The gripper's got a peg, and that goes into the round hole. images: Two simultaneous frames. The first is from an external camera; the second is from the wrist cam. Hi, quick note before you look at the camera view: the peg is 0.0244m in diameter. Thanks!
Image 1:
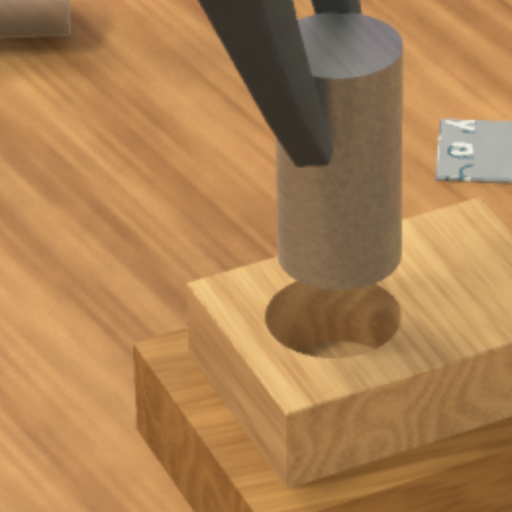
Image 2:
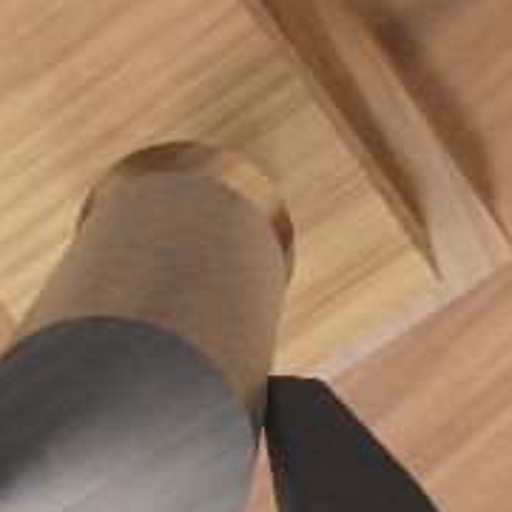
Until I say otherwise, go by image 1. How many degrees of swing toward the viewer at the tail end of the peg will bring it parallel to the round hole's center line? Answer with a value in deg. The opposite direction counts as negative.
2
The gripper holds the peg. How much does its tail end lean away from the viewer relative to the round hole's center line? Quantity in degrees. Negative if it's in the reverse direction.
2
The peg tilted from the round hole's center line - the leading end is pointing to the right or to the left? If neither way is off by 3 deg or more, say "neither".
neither
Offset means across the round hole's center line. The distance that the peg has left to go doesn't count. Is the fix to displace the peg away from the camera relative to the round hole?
Yes
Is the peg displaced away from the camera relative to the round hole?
No
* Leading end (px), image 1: (339, 254)
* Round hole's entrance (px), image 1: (333, 315)
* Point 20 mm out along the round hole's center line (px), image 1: (333, 234)
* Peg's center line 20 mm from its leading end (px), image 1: (339, 168)
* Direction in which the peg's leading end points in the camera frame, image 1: [-0.01, 0.86, 0.51]
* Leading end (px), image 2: (177, 277)
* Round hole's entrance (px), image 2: (184, 249)
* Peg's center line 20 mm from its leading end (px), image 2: (153, 339)
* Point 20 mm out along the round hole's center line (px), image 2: (170, 301)
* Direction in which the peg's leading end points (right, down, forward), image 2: [0.18, -0.33, 0.93]
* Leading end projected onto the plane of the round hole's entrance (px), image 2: (187, 239)
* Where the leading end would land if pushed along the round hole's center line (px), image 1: (339, 317)
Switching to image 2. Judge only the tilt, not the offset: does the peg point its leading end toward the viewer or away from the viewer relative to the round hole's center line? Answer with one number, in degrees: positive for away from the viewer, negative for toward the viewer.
-1
